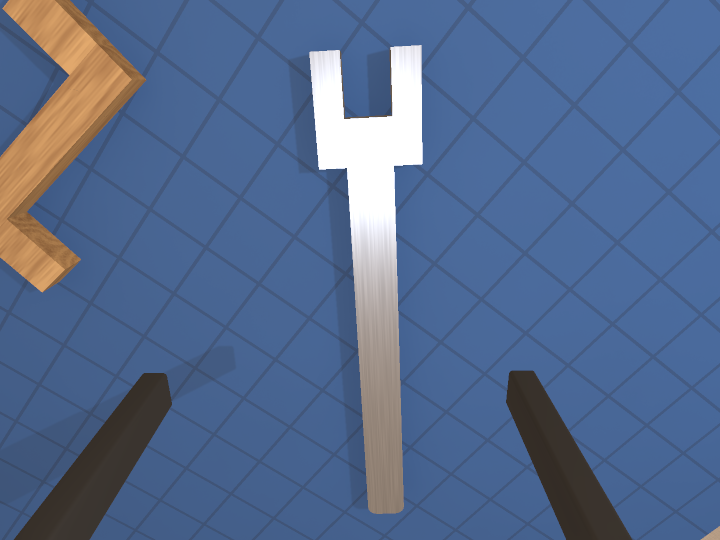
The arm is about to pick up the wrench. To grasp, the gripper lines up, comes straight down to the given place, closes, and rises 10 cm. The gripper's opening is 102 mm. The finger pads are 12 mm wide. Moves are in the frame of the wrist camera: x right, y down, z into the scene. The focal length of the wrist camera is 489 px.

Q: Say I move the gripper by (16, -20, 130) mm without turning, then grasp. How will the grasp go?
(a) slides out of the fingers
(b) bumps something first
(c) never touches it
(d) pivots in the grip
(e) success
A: e

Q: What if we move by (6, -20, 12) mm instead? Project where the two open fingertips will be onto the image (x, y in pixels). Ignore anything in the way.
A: (201, 321) and (513, 318)

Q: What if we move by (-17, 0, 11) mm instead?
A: (131, 381) and (445, 379)

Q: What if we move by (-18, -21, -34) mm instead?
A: (33, 335) and (473, 331)

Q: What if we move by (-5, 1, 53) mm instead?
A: (207, 360) and (456, 358)

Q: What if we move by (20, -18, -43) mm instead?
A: (186, 355) and (663, 351)

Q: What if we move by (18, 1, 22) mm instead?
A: (245, 378) and (540, 376)

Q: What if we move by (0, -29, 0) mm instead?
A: (169, 295) and (507, 291)

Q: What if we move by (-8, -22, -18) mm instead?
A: (114, 324) and (498, 320)
